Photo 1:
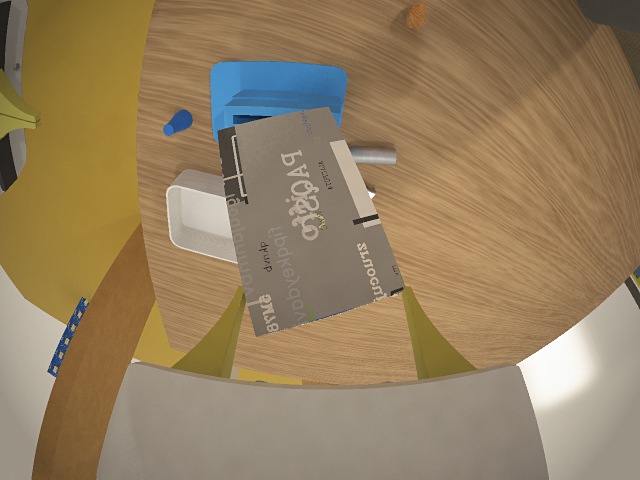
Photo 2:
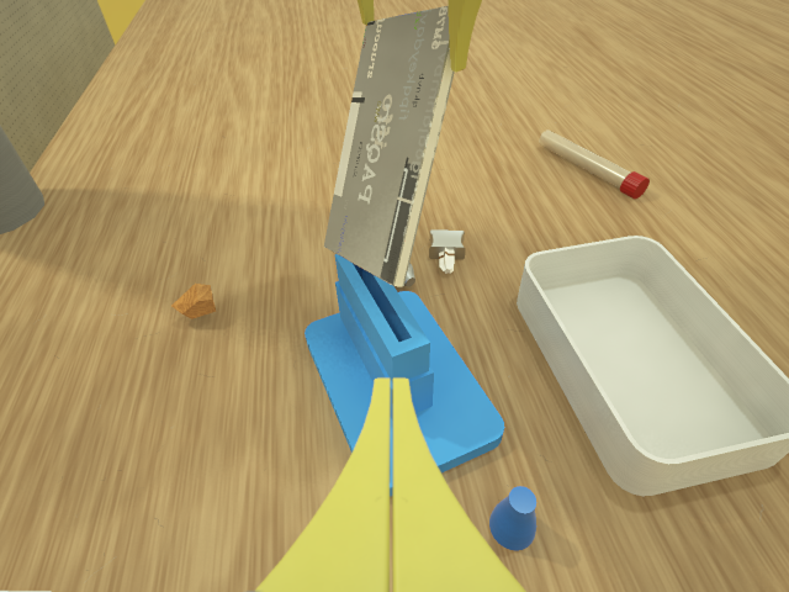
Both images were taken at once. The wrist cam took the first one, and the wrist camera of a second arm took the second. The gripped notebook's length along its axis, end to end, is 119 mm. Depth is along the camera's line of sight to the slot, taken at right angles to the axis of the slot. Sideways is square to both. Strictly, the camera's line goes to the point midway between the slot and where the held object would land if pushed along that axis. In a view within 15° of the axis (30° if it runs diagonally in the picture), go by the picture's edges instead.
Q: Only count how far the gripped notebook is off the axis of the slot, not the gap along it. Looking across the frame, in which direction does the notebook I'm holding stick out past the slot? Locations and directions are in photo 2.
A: To the left.
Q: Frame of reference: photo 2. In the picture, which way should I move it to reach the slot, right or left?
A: right
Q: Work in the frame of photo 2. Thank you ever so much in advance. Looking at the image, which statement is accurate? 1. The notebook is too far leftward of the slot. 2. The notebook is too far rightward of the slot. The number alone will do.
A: 1
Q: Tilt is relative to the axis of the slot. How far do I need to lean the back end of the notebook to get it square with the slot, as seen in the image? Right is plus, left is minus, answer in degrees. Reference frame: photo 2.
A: -17°
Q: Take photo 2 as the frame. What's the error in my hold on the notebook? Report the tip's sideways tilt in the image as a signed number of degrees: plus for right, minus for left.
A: -17°
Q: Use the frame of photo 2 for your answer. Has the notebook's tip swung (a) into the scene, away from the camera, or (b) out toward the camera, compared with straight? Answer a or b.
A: b
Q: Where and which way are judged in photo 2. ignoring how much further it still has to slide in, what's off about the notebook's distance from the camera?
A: it's too close
